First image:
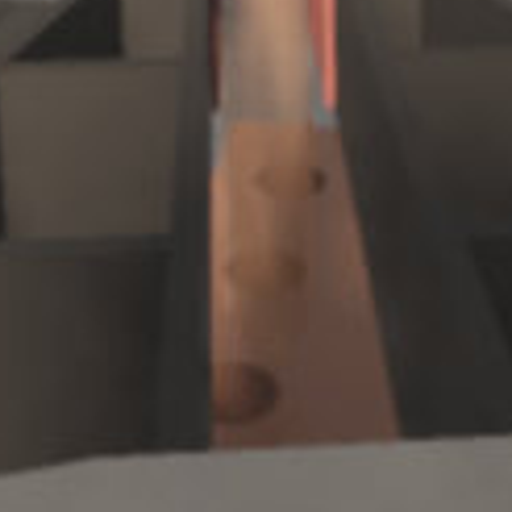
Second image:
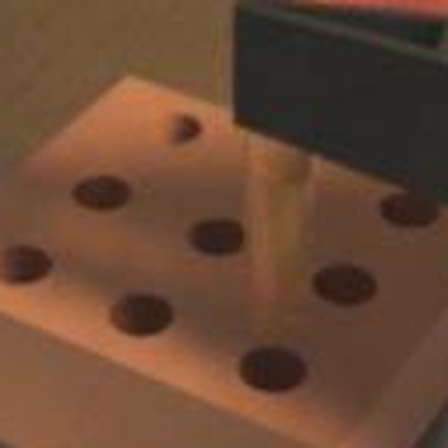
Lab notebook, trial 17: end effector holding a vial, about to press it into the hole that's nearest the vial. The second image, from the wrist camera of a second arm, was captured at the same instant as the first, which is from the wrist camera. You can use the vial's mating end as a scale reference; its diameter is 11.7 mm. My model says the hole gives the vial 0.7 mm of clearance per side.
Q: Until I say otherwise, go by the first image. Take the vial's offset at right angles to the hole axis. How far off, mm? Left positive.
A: -5.3 mm
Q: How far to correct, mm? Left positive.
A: 5.3 mm
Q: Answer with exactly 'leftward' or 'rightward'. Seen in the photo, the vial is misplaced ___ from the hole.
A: rightward
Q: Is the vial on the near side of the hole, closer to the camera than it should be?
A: No
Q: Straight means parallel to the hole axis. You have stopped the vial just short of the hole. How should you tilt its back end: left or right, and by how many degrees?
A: Right, 2°
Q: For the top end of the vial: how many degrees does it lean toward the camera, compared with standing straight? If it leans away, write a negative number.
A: -2°
